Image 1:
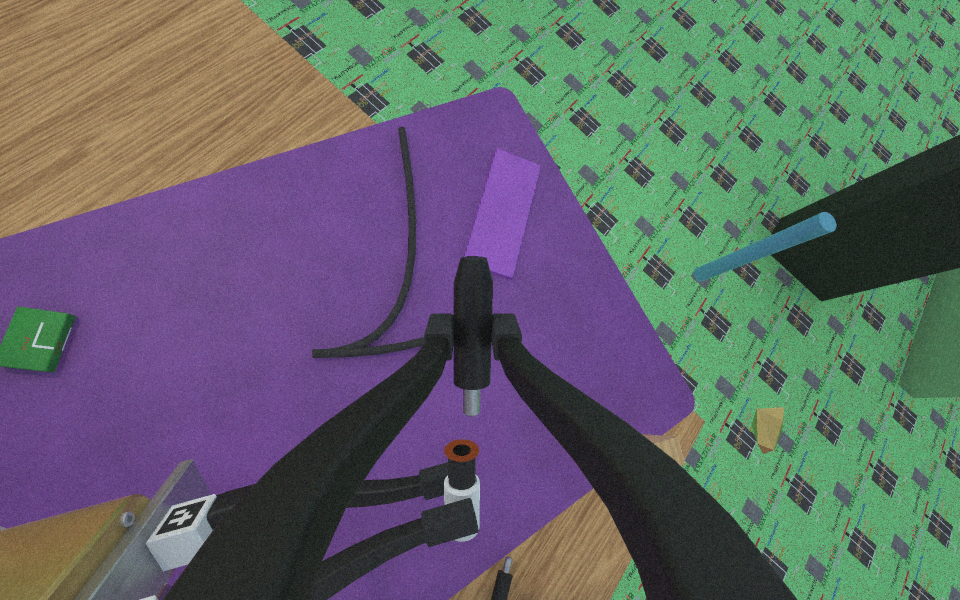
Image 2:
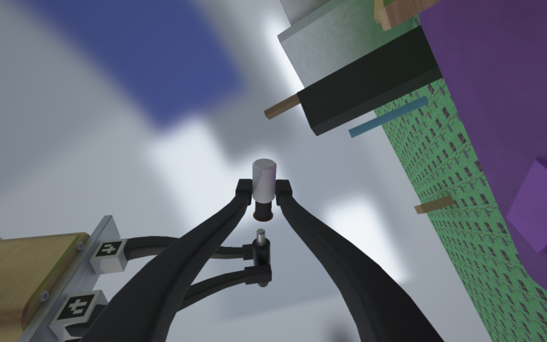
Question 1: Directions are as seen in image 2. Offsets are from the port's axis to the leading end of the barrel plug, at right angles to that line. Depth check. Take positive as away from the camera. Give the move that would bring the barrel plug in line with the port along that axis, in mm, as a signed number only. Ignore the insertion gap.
-3
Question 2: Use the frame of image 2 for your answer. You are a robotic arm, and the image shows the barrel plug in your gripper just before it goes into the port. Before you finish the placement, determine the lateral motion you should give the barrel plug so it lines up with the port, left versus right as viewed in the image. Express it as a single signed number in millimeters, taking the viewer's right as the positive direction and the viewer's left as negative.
+1 mm
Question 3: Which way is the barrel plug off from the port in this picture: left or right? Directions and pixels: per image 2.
left
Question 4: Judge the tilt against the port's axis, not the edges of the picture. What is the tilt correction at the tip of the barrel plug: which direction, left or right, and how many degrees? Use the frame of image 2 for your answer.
Right, 3°
